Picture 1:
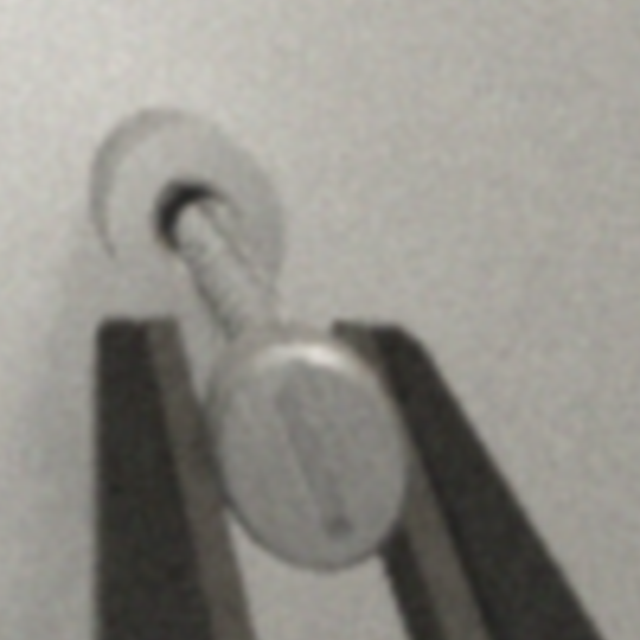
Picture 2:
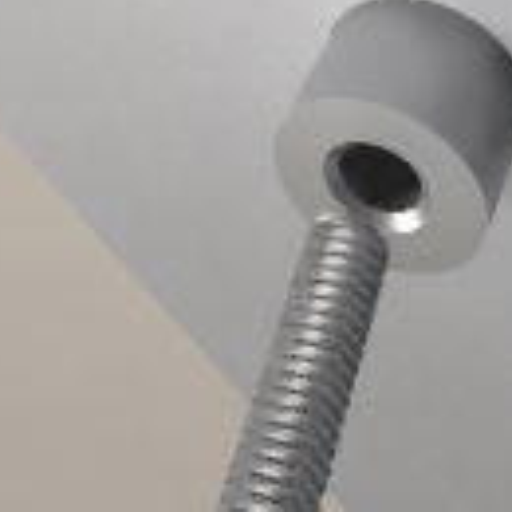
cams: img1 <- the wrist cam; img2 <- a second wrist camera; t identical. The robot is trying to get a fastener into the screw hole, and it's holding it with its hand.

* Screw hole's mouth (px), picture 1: [196, 225]
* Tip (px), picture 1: [209, 237]
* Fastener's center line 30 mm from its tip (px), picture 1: [308, 453]
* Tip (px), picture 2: [350, 239]
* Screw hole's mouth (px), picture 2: [376, 186]
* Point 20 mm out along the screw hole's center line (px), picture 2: [242, 481]
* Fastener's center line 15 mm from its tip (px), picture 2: [273, 493]
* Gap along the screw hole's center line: 4.2 mm
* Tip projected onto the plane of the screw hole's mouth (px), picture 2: [374, 185]
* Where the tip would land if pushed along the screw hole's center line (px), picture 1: [196, 223]

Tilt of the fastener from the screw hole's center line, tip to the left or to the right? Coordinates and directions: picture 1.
Right

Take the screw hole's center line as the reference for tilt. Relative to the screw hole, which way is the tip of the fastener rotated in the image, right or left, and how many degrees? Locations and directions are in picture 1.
Right, 4 degrees

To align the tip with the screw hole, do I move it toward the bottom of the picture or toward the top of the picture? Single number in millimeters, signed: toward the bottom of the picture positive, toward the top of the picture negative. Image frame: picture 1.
0.1

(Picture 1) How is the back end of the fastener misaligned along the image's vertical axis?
Tilted down

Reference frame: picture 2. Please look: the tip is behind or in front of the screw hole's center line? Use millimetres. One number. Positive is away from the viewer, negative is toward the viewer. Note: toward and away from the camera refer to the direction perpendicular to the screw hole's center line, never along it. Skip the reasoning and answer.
0.0

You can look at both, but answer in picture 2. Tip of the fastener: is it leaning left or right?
Left.

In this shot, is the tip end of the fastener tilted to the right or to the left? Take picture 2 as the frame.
It's tilted to the left.

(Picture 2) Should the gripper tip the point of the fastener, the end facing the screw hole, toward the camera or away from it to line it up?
Away from it
